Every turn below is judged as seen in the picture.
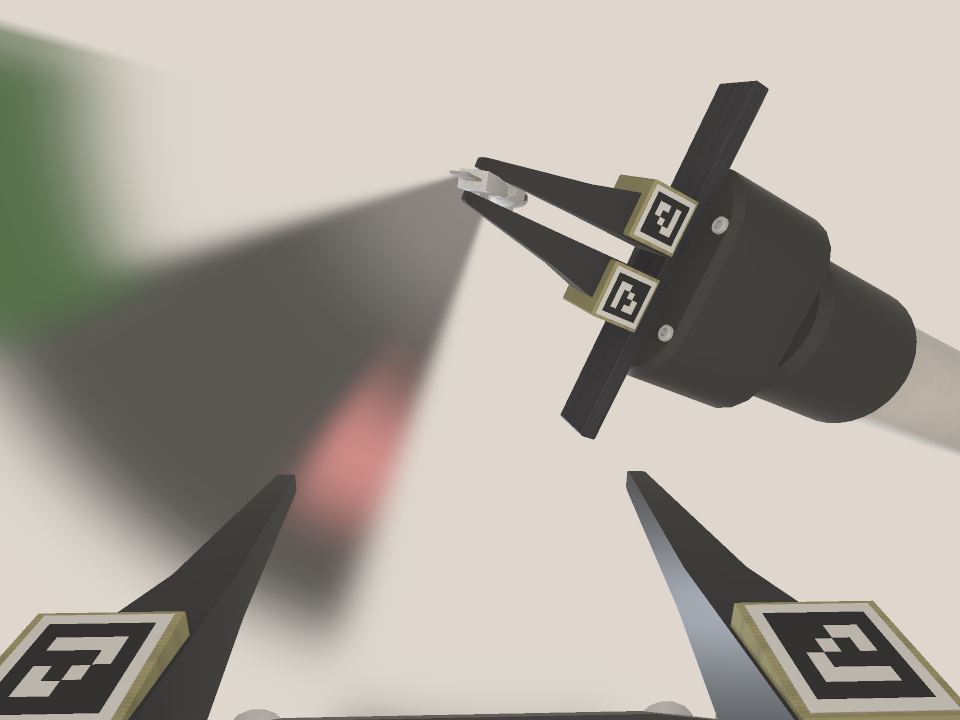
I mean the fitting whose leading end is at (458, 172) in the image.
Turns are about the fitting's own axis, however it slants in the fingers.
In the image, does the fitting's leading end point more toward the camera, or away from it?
Toward
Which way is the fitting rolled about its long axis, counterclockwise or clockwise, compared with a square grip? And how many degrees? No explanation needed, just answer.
Counterclockwise, 16 degrees
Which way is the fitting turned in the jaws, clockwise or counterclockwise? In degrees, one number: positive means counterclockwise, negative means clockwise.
16
